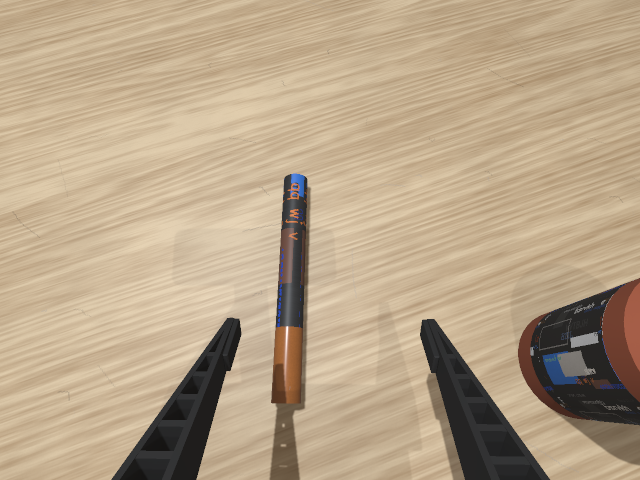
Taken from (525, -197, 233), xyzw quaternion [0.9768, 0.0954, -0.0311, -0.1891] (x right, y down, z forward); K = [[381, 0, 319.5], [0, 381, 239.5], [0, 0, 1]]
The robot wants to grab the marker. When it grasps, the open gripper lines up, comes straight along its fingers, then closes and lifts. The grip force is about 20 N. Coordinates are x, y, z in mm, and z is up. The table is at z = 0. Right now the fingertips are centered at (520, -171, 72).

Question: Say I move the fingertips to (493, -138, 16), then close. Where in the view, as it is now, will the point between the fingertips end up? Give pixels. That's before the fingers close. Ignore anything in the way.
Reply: (295, 277)

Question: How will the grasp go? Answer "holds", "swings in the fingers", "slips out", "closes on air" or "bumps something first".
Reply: slips out

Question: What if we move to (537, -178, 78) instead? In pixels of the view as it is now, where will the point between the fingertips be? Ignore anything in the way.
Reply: (369, 350)

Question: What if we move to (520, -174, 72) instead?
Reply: (328, 334)
